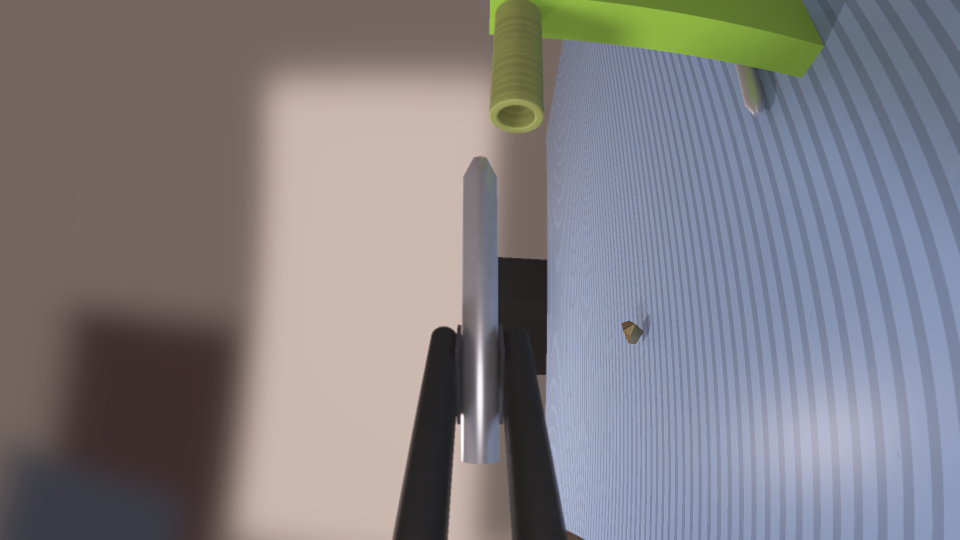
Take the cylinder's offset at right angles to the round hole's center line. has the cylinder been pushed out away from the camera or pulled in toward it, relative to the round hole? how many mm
pushed out away from the camera, 9 mm

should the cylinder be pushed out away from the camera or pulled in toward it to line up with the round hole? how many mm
pulled in toward the camera, 9 mm

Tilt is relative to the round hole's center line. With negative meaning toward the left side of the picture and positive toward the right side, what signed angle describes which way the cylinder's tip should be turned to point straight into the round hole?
+3°

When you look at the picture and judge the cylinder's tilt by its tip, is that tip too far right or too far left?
The tip is too far left.

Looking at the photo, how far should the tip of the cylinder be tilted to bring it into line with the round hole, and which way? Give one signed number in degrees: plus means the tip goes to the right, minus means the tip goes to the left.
3°

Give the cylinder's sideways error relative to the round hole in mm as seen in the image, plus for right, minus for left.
-10 mm

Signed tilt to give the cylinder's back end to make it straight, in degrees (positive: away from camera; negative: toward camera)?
-10°

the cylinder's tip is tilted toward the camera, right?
yes

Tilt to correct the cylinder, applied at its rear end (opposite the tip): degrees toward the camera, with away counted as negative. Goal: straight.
10°
